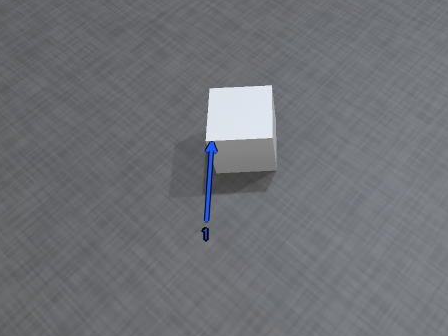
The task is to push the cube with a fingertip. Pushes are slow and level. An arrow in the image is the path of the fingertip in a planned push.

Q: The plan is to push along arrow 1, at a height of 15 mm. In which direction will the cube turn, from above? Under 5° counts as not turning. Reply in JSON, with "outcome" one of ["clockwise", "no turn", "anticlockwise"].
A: {"outcome": "clockwise"}
